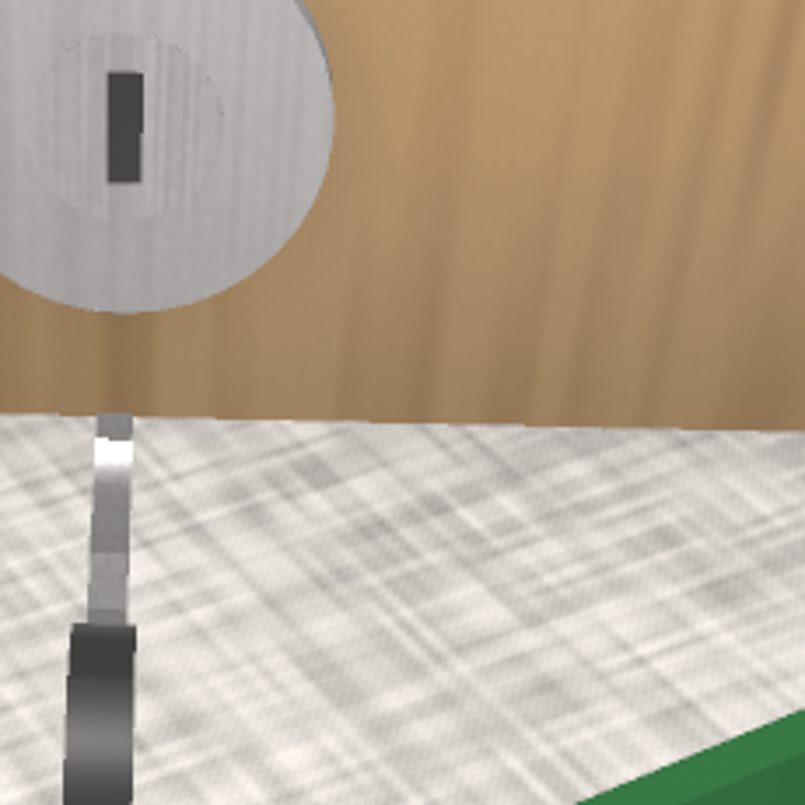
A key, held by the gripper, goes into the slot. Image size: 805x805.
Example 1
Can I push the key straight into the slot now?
Yes. It's lined up and straight, so push it straight in.

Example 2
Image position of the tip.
x=114, y=430

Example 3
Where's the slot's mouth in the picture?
x=124, y=129

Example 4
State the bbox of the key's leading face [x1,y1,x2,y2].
[96, 412, 132, 447]

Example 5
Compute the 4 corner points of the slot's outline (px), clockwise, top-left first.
x=107, y=71, x=143, y=72, x=141, y=184, x=105, y=183

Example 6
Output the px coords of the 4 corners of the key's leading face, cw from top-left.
x=97, y=412, x=132, y=413, x=131, y=447, x=96, y=446

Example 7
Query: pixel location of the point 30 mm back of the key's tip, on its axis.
x=102, y=775

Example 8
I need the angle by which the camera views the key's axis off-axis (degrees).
34°

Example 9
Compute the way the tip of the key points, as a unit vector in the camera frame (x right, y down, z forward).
[0.02, -0.72, 0.69]

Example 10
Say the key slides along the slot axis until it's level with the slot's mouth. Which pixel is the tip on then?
x=126, y=128
